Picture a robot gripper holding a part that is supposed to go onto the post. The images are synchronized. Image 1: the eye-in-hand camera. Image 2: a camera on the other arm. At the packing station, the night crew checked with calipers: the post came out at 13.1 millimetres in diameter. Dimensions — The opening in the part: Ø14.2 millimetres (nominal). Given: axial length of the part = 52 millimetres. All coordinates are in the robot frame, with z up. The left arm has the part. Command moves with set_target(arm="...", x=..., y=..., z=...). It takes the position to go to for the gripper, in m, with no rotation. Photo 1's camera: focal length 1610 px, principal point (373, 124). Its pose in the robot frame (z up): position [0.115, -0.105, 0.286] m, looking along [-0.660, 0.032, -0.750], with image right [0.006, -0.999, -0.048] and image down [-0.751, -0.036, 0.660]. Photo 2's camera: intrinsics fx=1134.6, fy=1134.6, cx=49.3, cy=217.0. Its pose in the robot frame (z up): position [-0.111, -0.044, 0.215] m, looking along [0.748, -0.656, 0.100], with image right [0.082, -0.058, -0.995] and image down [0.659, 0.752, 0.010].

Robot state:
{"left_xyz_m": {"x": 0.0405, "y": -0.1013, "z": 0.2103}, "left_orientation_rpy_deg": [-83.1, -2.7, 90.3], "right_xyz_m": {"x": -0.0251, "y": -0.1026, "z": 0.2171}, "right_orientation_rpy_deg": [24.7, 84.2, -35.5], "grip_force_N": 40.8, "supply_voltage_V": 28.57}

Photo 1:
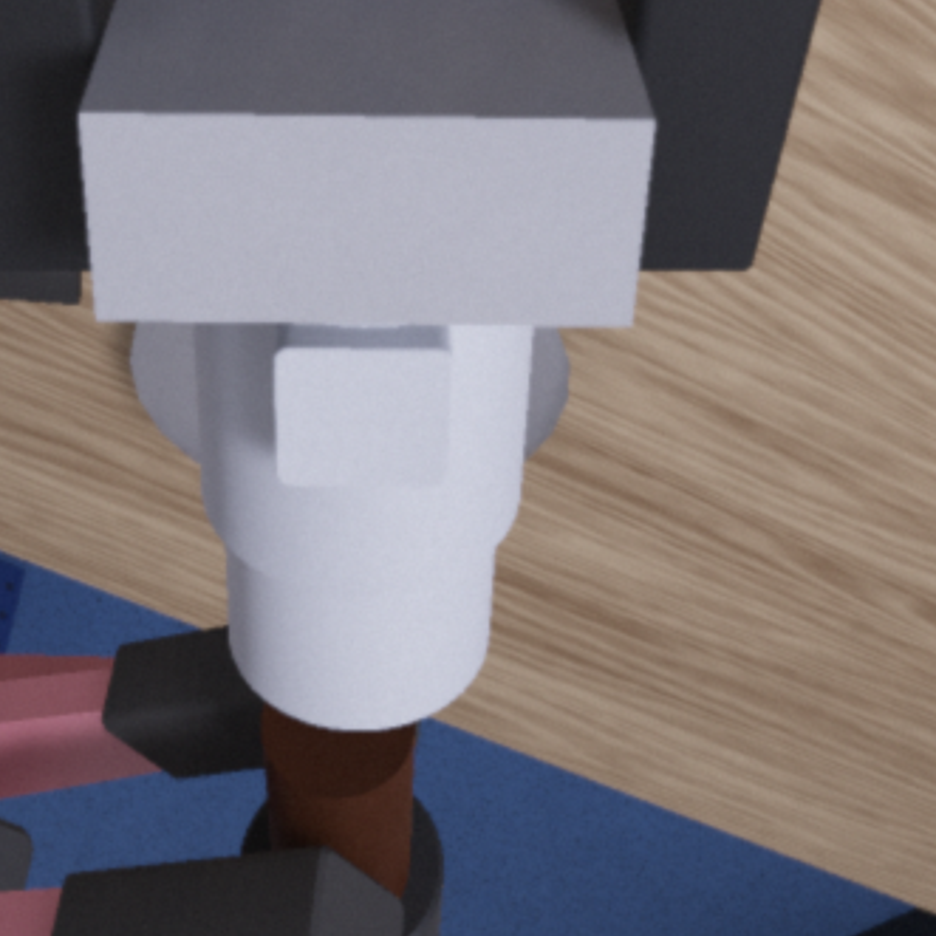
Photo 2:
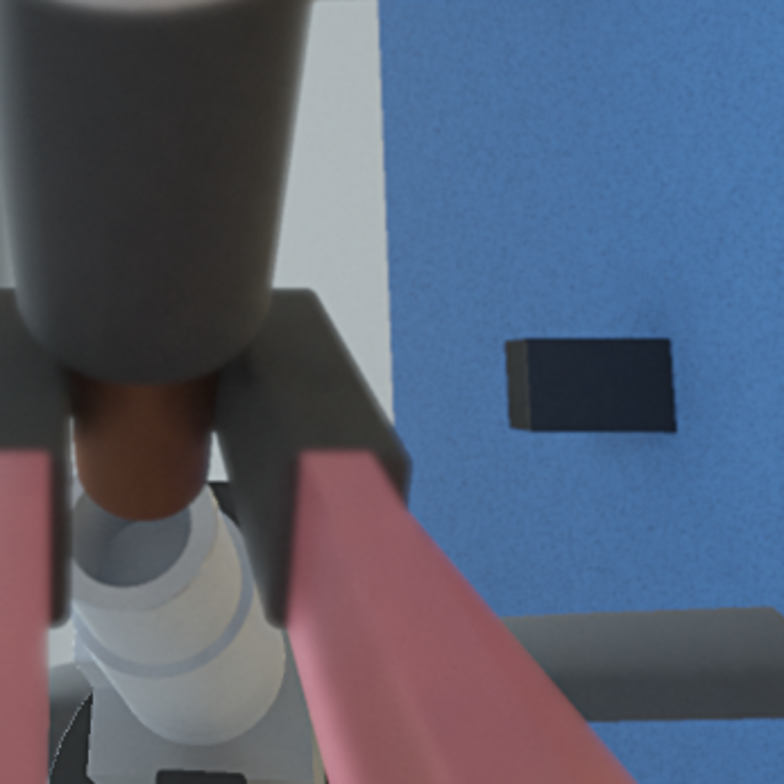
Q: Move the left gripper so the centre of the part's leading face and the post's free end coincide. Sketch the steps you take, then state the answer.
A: Now at {"x": 0.0405, "y": -0.1013, "z": 0.2103}
Move by {"x": -0.0180, "y": 0.0018, "z": -0.0019}
x: 0.0405 - 0.0180 = 0.0225
y: -0.1013 + 0.0018 = -0.0995
z: 0.2103 - 0.0019 = 0.2084
Answer: set_target(arm="left", x=0.0225, y=-0.0995, z=0.2084)
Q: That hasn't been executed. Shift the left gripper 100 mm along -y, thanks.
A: set_target(arm="left", x=0.0405, y=-0.2013, z=0.2103)
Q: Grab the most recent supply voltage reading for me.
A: 28.57 V
